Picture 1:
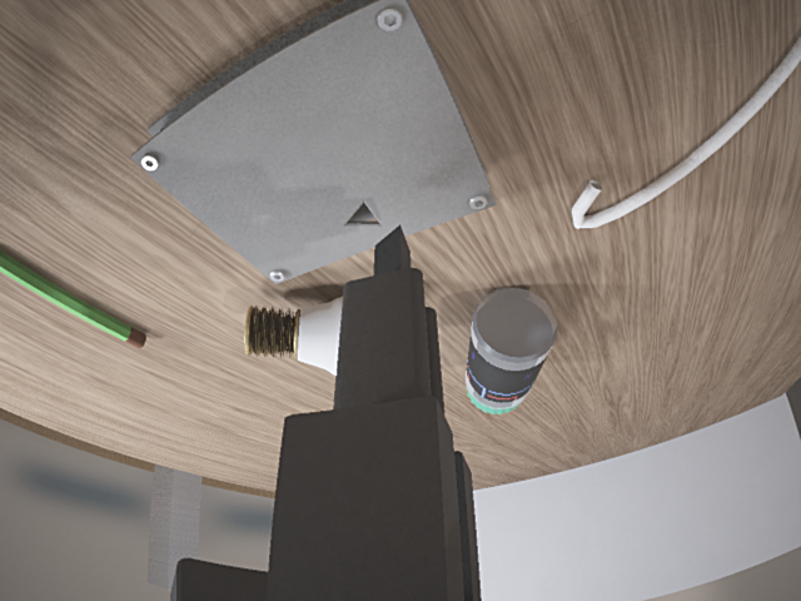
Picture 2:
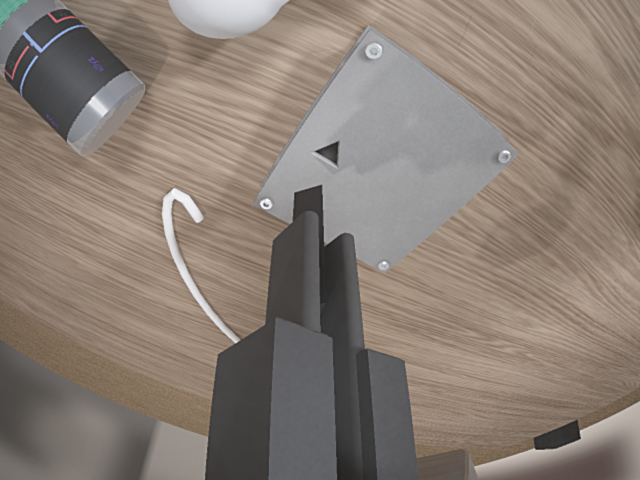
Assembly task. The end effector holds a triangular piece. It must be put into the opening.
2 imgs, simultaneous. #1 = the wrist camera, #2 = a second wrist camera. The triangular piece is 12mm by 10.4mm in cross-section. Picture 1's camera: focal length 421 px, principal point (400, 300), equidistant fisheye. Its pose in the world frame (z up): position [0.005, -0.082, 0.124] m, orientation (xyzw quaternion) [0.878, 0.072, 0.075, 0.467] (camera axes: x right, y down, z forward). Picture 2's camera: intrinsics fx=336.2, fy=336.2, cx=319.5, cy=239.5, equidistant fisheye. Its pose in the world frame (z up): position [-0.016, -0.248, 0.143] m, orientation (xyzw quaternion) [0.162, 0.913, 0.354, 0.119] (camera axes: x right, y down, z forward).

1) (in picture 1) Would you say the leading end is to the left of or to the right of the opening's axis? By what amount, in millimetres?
10 mm right
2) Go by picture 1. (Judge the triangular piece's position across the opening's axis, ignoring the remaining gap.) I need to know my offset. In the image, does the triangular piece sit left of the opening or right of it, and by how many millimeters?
Right of it, 10 mm
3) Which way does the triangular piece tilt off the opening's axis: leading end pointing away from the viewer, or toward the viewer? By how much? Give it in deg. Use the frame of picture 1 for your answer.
8° away
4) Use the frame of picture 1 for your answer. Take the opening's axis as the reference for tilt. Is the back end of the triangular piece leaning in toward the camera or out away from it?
toward
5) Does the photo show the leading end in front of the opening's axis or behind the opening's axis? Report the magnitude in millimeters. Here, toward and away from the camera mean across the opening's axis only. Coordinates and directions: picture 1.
5 mm in front
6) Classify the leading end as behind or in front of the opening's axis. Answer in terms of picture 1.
in front
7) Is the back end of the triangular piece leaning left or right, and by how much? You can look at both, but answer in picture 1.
Left, 3°
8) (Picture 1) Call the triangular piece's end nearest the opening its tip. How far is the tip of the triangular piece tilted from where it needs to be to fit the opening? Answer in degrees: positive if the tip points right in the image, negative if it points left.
+3°
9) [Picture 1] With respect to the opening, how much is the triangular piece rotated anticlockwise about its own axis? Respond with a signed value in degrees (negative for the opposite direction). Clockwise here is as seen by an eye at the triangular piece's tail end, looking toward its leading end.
-9
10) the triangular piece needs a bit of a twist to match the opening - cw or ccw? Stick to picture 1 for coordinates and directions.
ccw
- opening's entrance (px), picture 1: (363, 217)
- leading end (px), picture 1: (395, 240)
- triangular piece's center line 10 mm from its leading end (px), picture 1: (395, 261)
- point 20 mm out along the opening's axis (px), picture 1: (364, 261)
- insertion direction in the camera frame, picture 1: [-0.06, -0.83, 0.55]
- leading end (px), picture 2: (311, 193)
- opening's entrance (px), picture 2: (329, 154)
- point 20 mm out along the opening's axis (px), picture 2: (324, 179)
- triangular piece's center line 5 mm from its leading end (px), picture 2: (311, 202)
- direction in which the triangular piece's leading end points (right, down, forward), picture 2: [-0.01, -0.75, 0.66]
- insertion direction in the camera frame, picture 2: [0.10, -0.69, 0.72]
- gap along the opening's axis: 16 mm
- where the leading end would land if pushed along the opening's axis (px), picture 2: (315, 173)
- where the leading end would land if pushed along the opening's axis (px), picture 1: (392, 206)
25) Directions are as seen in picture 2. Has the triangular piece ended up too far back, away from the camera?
Yes
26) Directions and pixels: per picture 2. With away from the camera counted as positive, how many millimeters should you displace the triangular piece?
-11 mm
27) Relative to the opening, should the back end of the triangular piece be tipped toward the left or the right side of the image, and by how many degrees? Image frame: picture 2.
Toward the left side, 7 degrees
